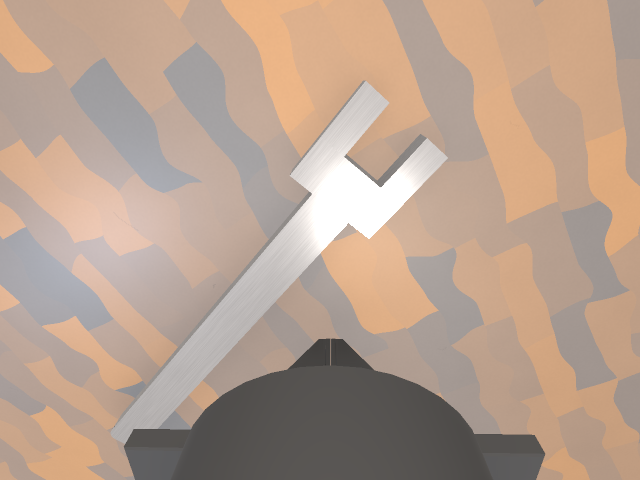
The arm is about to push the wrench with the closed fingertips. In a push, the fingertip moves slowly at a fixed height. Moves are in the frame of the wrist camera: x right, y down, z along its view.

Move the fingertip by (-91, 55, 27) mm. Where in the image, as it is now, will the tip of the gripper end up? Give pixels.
(130, 444)

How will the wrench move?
It slides along with almost no turn.

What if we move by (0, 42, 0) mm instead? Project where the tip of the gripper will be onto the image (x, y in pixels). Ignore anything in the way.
(330, 452)

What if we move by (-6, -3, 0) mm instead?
(314, 333)
